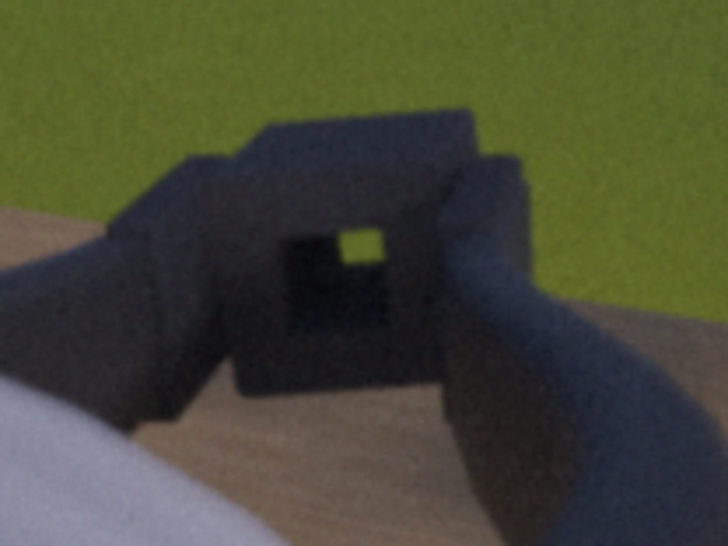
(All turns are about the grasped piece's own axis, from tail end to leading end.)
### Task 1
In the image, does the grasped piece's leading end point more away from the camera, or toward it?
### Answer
away
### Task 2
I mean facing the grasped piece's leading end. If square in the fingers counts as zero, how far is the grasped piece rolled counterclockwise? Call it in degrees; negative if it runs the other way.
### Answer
-5
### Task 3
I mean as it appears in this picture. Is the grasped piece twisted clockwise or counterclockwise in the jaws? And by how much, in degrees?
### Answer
5° counterclockwise
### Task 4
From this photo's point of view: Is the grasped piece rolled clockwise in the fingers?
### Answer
no
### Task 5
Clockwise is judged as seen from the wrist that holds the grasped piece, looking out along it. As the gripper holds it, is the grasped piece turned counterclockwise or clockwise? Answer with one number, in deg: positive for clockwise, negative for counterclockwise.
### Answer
-5
